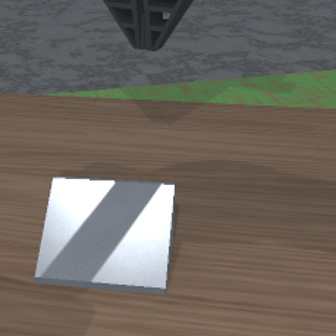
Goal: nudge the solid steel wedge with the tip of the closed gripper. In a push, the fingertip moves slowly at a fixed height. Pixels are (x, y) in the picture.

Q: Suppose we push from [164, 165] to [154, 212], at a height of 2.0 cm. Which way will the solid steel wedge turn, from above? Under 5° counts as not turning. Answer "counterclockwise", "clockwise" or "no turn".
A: clockwise
